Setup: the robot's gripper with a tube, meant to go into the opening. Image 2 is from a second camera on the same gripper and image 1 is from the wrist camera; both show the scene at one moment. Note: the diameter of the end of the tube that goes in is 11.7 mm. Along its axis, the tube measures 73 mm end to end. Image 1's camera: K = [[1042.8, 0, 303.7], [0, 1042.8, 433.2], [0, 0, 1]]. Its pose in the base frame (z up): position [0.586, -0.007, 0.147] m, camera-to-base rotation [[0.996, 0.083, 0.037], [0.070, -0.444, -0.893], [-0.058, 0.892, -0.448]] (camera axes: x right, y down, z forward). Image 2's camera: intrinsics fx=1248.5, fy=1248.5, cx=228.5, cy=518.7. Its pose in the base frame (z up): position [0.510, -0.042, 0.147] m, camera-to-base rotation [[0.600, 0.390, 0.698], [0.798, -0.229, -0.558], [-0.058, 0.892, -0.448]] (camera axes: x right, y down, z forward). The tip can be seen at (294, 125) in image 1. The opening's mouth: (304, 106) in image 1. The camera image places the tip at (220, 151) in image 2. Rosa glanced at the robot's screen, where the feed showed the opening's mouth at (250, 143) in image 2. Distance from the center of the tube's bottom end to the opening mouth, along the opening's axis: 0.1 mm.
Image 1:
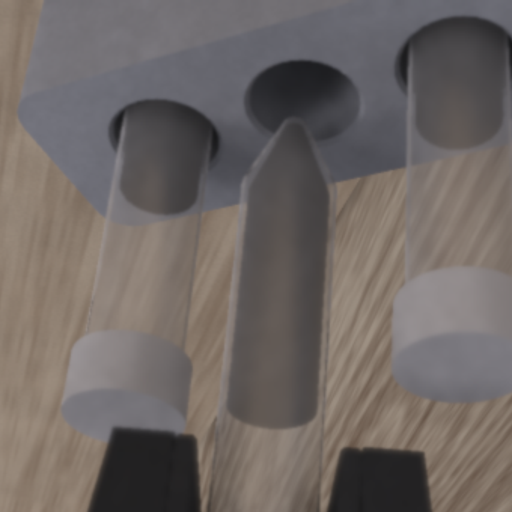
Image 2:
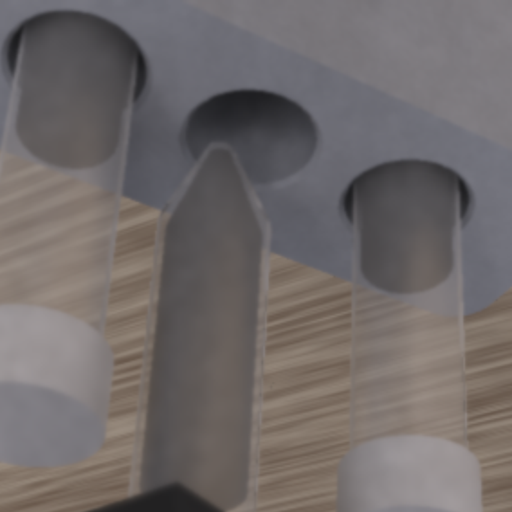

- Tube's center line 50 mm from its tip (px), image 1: (265, 487)
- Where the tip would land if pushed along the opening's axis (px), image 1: (294, 124)
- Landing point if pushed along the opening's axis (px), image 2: (220, 150)
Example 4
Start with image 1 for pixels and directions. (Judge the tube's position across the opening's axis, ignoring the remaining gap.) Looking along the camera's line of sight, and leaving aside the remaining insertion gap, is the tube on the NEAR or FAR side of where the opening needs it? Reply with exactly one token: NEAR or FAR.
FAR
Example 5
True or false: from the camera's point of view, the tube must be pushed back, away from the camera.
False
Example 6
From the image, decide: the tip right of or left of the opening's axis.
Left
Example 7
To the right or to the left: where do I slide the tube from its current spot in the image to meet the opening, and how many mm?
To the right, 1 mm
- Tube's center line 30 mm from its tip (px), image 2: (201, 391)
